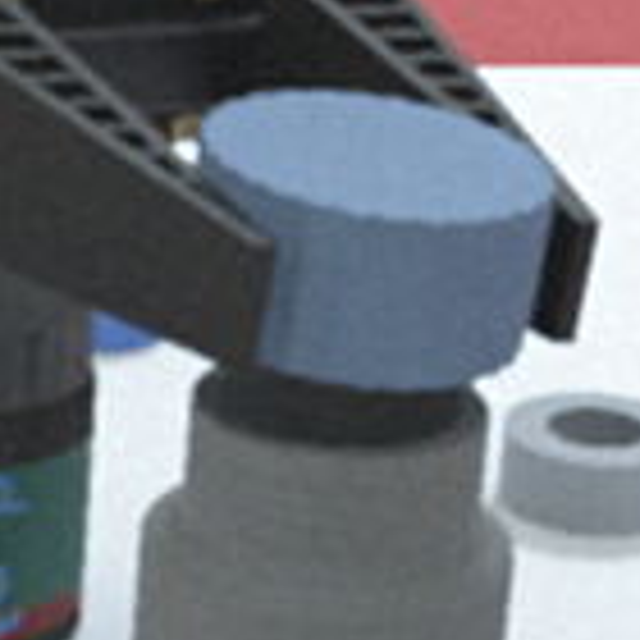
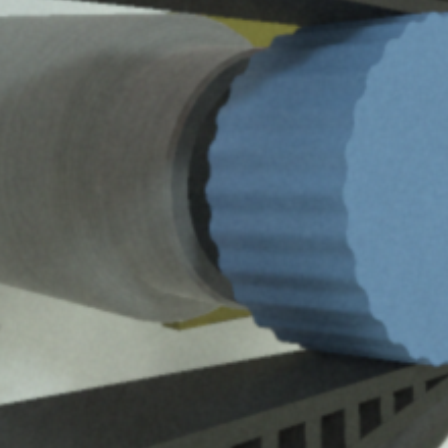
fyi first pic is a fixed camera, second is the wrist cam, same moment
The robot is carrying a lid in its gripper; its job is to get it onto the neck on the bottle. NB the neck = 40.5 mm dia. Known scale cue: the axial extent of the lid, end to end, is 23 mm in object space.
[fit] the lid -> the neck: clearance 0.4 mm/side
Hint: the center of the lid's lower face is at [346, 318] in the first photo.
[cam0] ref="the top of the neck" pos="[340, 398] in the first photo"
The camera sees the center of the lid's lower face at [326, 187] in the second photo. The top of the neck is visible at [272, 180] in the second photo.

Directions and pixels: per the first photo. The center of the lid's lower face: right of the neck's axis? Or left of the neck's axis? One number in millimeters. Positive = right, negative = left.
-0.2

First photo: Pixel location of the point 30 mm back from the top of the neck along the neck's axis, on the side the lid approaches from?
[360, 188]

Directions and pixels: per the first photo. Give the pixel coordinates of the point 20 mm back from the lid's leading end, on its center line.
[373, 177]

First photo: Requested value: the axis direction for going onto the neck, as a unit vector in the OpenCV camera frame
[-0.01, 0.87, 0.49]

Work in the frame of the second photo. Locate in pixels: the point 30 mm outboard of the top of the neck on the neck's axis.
[426, 198]

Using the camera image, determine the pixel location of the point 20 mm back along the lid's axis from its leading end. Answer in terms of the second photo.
[438, 188]

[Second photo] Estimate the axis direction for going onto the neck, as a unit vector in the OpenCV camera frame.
[-0.78, -0.09, 0.62]

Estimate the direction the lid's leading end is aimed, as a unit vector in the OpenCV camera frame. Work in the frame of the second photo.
[-0.80, -0.01, 0.60]

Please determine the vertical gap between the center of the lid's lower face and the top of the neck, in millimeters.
11.5 mm

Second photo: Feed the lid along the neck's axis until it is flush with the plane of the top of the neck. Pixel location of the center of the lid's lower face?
[271, 180]

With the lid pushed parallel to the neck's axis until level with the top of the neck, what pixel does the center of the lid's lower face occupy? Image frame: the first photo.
[338, 398]

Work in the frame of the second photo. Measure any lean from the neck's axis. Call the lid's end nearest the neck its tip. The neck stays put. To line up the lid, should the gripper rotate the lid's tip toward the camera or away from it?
Rotate the tip 2° away from the camera.

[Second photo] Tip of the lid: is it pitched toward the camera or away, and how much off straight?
Toward, 2°
